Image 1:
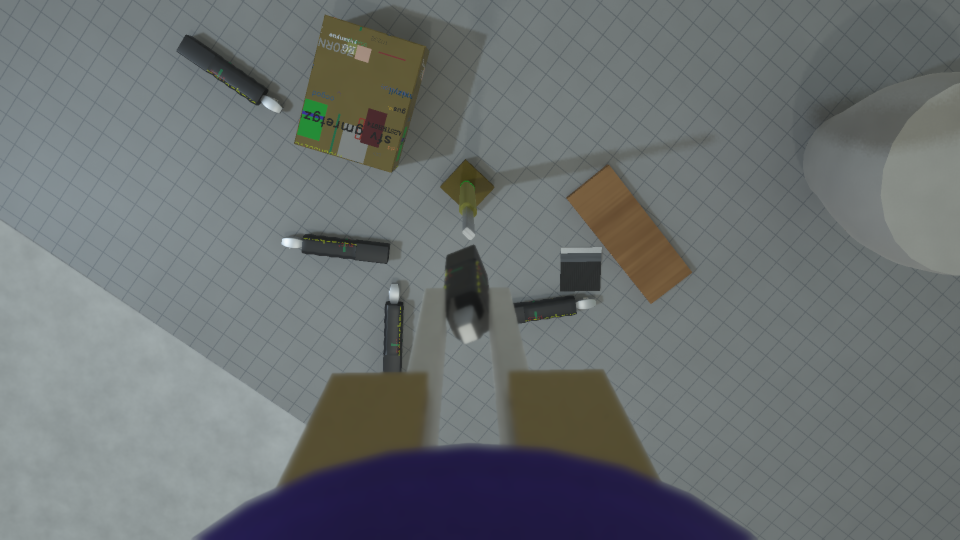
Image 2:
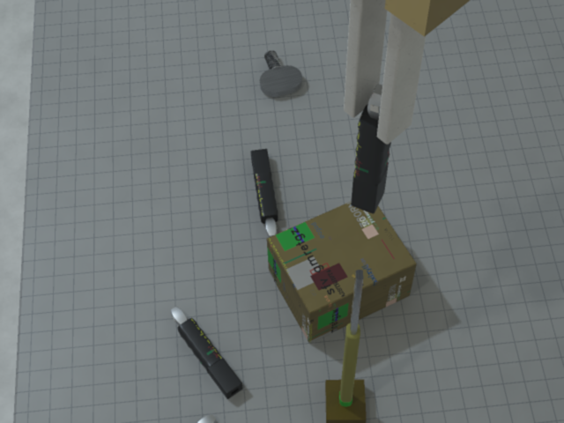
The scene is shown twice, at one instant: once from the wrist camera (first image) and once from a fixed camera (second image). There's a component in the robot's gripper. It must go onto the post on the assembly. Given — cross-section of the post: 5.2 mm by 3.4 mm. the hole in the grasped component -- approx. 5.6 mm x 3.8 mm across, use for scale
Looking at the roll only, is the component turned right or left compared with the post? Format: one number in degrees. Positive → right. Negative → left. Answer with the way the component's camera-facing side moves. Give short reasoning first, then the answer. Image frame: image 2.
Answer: Across its leading end, its midline runs from x=355, y=194 to x=379, y=203
Matched to the post, that would run from x=354, y=198 to x=380, y=198
So it's rolled about 25° left
=> -25
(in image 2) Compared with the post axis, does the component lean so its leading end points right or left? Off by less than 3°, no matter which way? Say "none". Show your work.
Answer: Leading end at x=367, y=198
50 mm back along its center line: x=375, y=124
If it were straight, that would be at x=375, y=124
The difference has a component of 0.0 px right
At about 2.76 px/mm, that's 0.0 / 2.76 = 0.0 mm
Its tail end leans asin(0.0 / 50) = 0° that way
=> none
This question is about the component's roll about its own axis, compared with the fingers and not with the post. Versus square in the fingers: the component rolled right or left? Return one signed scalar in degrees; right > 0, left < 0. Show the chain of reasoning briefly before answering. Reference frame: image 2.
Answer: Across its leading end, its midline runs from x=355, y=194 to x=379, y=203
Square in the fingers, that would run from x=358, y=191 to x=377, y=206
So it's rolled about 21° right
=> +21
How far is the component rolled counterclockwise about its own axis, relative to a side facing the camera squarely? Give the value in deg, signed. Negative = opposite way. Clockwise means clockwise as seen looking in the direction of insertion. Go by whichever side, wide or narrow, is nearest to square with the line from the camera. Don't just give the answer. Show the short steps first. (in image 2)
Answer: Across its leading end, its midline runs from x=355, y=194 to x=379, y=203
Square to the camera, that would run from x=355, y=197 to x=380, y=200
So it's rolled about 17° clockwise
=> -17
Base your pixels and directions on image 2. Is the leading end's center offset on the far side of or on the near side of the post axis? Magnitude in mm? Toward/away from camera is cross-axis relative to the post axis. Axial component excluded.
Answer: 1.3 mm to the far side
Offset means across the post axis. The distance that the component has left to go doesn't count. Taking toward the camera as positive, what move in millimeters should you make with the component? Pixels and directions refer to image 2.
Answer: 1.3 mm
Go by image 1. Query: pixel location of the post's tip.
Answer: x=468, y=233
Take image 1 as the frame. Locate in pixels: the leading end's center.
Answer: x=466, y=266
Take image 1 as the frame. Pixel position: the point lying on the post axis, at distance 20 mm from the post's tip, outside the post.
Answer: x=468, y=243
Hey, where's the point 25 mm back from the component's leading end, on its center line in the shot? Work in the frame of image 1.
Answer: x=467, y=285
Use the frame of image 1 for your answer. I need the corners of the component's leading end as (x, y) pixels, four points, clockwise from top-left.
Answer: x=445, y=255, x=474, y=243, x=488, y=276, x=459, y=288
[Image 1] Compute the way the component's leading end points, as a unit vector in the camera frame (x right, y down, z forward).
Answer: [-0.02, -0.23, 0.97]
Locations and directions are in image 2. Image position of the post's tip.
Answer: x=359, y=274
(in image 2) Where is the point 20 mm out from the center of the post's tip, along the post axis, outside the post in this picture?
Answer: x=361, y=253
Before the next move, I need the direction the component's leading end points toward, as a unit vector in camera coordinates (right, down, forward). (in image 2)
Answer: [0.02, 0.53, 0.85]
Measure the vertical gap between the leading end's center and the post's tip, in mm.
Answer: 64.0
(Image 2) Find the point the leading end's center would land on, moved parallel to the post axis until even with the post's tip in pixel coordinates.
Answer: x=359, y=272
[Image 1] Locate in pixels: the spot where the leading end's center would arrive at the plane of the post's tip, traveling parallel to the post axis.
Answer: x=466, y=231
